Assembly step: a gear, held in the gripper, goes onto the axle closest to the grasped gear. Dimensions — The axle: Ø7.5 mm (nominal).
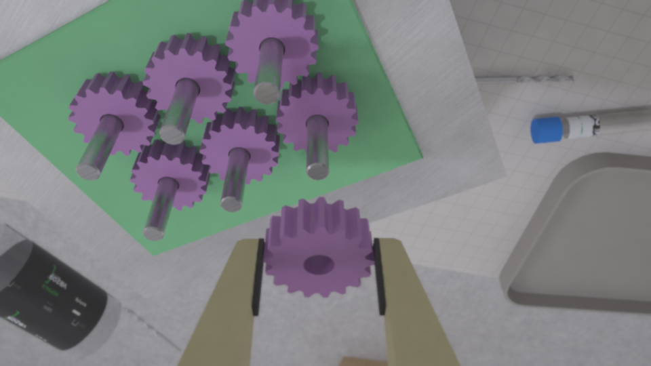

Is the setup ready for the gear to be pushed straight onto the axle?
Yes. It's lined up and straight, so slide it straight on.
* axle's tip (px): (317, 172)
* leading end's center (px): (318, 234)
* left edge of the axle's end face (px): (307, 172)
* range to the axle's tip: 16.7 cm
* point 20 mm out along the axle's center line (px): (318, 217)
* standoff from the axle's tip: 27.0 mm
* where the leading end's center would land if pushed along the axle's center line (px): (317, 172)
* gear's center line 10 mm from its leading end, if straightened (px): (318, 262)
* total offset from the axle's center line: 0.2 mm
